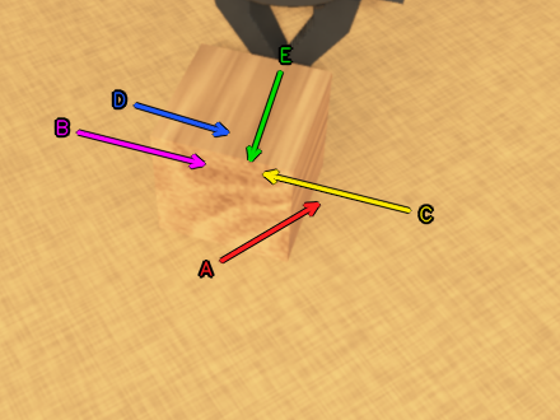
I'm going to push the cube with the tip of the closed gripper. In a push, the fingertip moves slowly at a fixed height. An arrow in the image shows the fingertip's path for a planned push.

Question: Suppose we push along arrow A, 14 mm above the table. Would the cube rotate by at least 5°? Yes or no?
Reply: Yes
